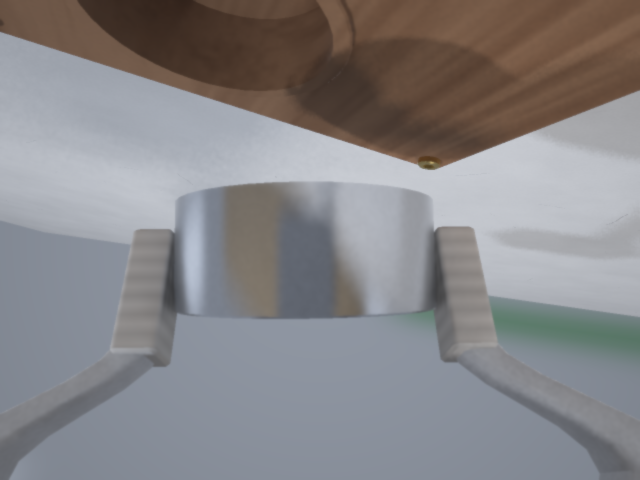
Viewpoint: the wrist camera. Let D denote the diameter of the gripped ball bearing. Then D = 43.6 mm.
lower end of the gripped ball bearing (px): (305, 206)
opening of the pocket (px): (206, 26)
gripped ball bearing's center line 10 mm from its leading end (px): (305, 264)
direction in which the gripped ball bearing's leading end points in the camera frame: [-0.01, -1.00, 0.08]
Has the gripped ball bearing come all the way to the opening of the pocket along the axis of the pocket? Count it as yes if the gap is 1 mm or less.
no
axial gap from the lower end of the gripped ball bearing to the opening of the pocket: 27.4 mm
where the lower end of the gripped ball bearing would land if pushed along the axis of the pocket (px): (330, 64)
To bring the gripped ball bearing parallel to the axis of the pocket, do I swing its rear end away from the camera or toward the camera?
toward
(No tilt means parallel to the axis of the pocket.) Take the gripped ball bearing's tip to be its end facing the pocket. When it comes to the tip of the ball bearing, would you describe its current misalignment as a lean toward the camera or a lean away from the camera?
Toward
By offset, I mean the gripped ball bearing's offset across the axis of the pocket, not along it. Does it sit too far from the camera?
Yes.
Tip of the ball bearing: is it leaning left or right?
Left.
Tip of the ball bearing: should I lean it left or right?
Right.
